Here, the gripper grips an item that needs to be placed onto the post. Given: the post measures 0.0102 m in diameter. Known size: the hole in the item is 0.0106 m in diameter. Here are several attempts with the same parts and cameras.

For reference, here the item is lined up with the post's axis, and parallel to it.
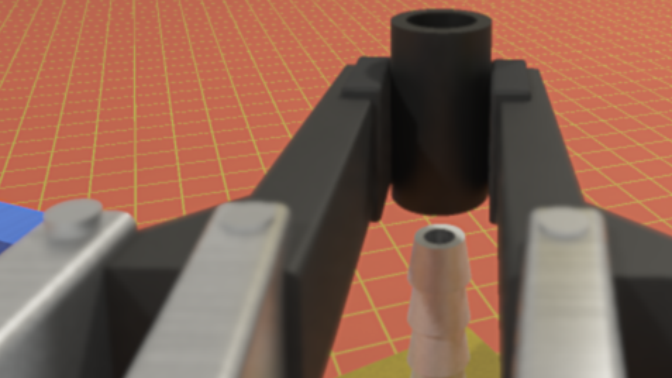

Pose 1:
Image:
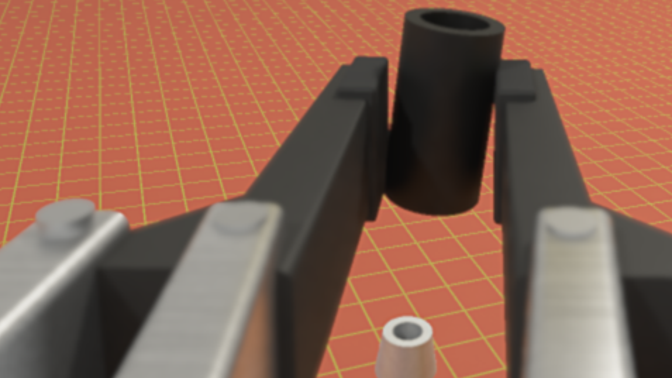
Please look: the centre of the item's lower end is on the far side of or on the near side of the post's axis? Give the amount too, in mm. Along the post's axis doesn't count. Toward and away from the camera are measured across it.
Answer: 1.3 mm to the near side
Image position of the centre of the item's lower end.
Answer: (431, 193)

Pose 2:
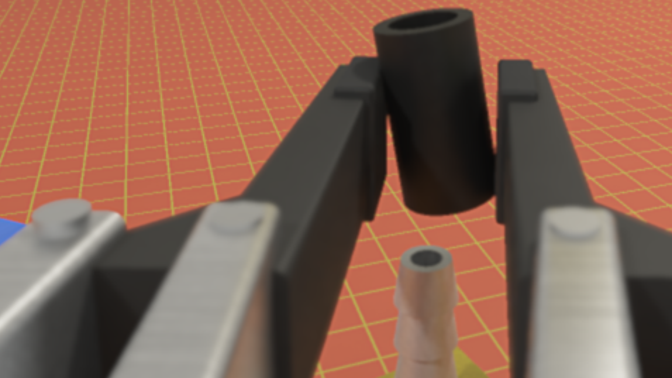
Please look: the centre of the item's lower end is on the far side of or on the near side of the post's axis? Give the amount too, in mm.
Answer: 2.8 mm to the far side
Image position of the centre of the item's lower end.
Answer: (451, 194)

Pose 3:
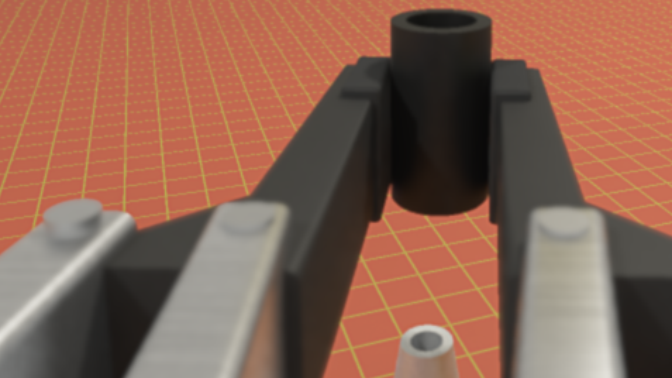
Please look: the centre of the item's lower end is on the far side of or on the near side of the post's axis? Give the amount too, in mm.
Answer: 7.4 mm to the far side
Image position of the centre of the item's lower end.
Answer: (440, 194)

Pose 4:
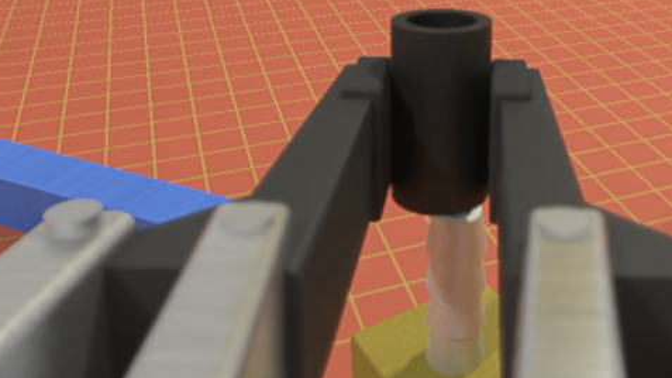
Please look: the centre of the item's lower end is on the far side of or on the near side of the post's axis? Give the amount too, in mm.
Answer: 3.6 mm to the near side
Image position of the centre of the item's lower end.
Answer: (440, 194)

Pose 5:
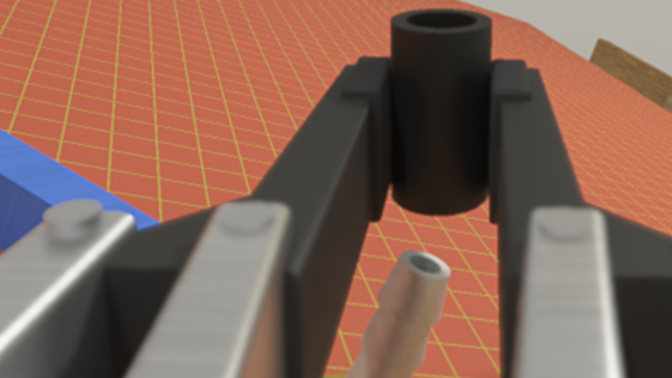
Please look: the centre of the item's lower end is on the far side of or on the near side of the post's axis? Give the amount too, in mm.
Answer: 5.5 mm to the far side
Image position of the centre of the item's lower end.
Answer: (440, 194)
